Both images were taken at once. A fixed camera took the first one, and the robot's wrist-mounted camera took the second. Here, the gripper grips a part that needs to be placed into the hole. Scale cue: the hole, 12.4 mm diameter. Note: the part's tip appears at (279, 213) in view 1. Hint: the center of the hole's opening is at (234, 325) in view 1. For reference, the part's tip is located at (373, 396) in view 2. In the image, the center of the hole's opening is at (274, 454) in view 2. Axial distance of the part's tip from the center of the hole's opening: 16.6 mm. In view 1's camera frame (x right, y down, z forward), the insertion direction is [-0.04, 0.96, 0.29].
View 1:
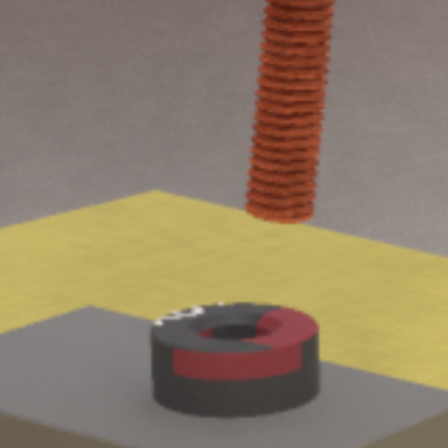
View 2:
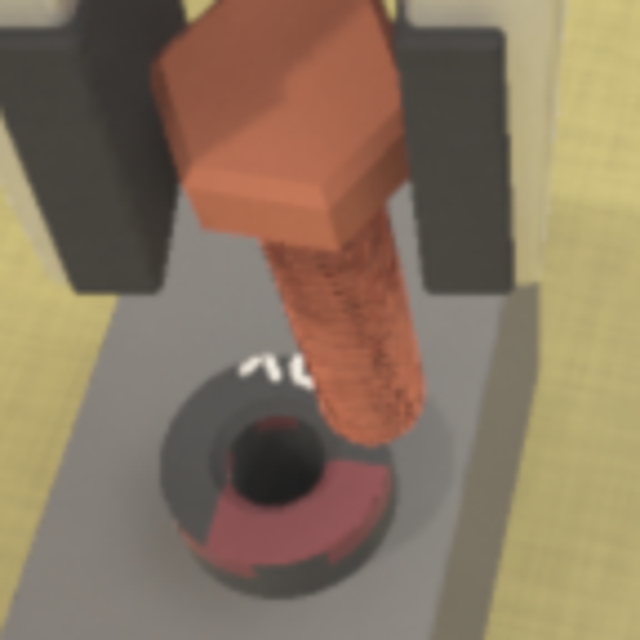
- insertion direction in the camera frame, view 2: [0.00, 0.50, 0.87]
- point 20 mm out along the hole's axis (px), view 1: (231, 211)
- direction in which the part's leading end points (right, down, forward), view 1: [-0.16, 0.93, 0.33]
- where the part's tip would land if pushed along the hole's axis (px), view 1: (281, 305)
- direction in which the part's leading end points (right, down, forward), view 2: [-0.01, 0.38, 0.93]
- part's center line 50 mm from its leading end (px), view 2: (316, 195)
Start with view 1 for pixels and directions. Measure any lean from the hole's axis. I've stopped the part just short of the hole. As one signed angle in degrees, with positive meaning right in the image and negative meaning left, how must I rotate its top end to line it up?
-7°
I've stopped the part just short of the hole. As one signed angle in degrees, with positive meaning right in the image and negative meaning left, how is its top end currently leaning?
7°
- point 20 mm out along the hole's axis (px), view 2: (247, 376)
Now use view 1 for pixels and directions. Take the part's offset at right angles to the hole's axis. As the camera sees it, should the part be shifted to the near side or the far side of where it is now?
the near side
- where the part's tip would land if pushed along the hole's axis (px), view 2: (386, 460)
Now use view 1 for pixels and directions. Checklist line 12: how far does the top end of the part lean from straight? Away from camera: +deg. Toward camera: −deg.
-4°
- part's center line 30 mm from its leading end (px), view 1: (295, 44)
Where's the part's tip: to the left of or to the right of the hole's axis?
right
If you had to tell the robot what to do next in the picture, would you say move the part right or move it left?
I'd say move it left.
